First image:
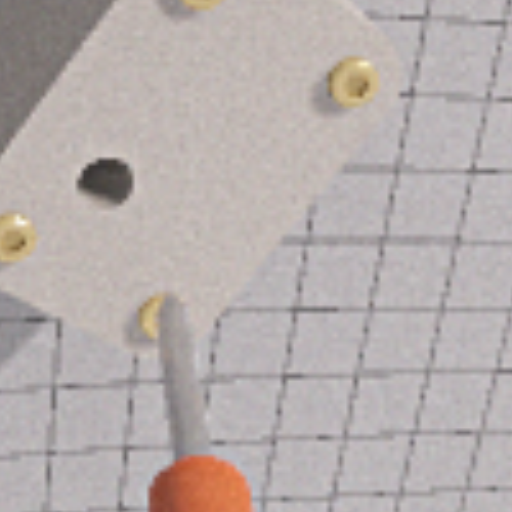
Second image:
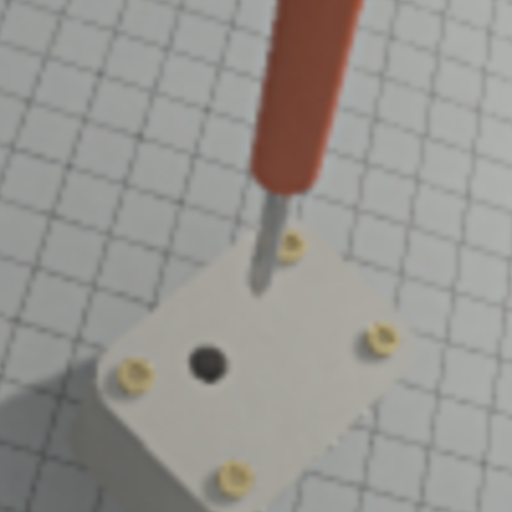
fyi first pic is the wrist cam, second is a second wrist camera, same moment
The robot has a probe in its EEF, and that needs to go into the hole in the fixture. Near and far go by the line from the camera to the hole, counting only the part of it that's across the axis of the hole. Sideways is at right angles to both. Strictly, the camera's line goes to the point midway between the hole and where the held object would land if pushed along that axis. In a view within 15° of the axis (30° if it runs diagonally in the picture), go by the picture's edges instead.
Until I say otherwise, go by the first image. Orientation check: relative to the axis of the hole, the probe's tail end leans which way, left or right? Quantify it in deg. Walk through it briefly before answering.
Leading end at (168, 292)
30 mm back along its center line: (198, 499)
If it were straight, that would be at (268, 495)
The difference has a component of 63.7 px left
At about 13.82 px/mm, that's 63.7 / 13.82 = 4.6 mm
Its tail end leans asin(4.6 / 30) = 9° that way, so its leading end points right
So: left, 9°
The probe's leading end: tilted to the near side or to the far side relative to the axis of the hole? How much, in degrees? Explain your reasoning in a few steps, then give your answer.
If it were straight, the probe would be seen about 33° from end-on
It's seen about 30° from end-on
Its tail end leans 33 - 30 = 3° to the near side, so its leading end points to the far side
So: far side, 3°
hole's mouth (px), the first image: (105, 184)
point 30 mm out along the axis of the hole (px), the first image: (183, 342)
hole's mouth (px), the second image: (208, 363)
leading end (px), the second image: (256, 297)
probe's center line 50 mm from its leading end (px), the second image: (310, 44)
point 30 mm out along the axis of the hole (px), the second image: (268, 267)
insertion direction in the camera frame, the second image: [-0.26, 0.47, 0.84]
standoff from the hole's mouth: 21.9 mm
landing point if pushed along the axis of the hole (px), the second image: (214, 364)
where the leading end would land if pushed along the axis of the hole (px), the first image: (113, 182)
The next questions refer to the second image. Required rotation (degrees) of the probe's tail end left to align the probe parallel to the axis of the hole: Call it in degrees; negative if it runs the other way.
-10
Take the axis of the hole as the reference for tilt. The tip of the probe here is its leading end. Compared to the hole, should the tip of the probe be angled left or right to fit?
Left.
